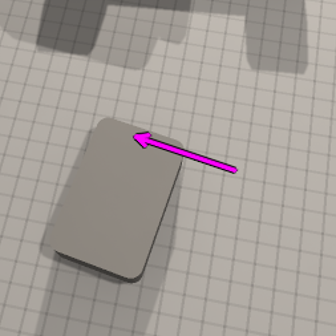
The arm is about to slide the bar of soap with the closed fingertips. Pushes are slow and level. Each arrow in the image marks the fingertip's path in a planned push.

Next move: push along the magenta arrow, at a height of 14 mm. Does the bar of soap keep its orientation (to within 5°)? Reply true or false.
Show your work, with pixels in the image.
The push goes from (234, 170) to (136, 136).
In the image, it goes mostly left.
The center of mass is at (119, 199).
The push's line passes above the center of mass.
Pushing left, above the center of mass, turns it counterclockwise.
Answer: false
